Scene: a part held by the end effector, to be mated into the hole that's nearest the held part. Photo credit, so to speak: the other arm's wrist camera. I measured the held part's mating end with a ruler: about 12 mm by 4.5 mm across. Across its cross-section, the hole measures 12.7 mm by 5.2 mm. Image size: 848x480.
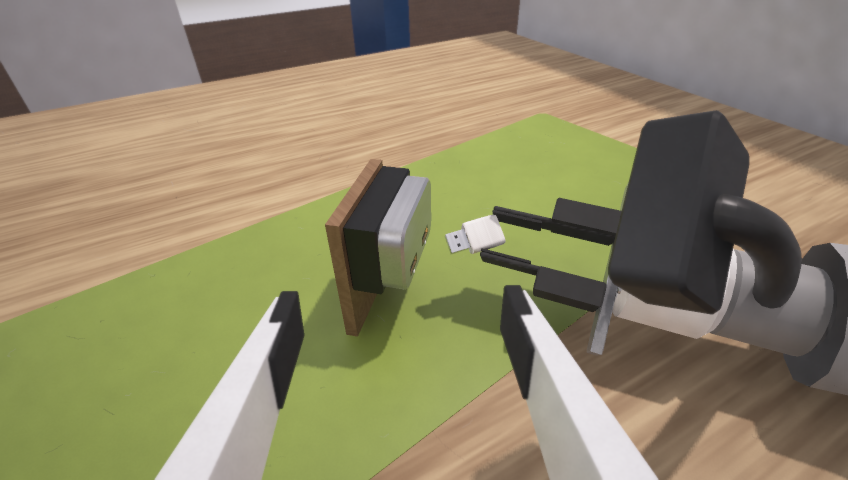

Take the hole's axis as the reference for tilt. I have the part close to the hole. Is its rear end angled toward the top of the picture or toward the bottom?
Top
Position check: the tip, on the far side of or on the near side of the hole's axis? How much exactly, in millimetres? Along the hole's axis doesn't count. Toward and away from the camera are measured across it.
Can't tell exactly from this view: probably between 13.0 mm to the near side and 1.0 mm to the far side. A closer look or another angle would help.
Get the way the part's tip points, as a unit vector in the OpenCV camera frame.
[-0.95, 0.28, -0.15]
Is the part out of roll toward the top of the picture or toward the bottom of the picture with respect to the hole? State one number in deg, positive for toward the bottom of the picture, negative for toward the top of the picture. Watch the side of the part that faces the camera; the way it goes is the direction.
38
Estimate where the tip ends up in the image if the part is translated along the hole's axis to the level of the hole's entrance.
(422, 241)
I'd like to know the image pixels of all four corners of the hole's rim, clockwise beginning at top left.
(427, 225), (427, 232), (422, 245), (422, 238)
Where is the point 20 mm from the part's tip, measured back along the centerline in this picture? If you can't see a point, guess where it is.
(479, 235)
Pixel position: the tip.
(447, 244)
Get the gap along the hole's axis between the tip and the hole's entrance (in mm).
15.5
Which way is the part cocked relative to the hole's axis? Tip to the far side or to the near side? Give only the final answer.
near side
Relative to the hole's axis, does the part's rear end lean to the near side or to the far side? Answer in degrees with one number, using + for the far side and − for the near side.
21
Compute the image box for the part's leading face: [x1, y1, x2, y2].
[444, 234, 451, 254]
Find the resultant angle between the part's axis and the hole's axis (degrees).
31
